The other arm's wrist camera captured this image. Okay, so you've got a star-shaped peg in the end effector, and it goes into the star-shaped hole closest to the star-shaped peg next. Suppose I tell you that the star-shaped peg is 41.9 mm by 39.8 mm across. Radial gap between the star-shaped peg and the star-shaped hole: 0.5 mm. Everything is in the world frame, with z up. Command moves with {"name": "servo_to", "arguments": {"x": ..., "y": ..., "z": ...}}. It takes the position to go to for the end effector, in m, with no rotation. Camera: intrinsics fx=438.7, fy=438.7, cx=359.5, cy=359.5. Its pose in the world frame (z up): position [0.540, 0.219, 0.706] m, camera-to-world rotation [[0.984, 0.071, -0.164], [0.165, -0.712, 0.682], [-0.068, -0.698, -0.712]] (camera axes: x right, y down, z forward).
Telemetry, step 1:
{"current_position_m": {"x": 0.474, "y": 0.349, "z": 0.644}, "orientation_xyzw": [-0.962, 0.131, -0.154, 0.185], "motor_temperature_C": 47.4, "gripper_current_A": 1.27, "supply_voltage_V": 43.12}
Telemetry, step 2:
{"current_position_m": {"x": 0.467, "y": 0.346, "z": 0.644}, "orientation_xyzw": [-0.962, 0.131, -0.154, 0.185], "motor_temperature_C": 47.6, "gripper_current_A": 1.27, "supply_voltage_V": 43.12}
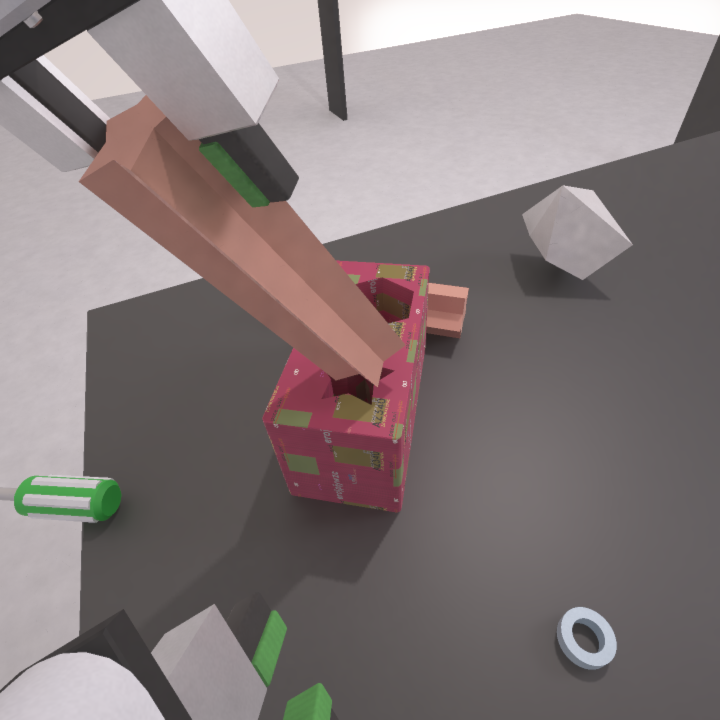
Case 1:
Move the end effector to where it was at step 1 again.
{"name": "servo_to", "arguments": {"x": 0.474, "y": 0.349, "z": 0.644}}
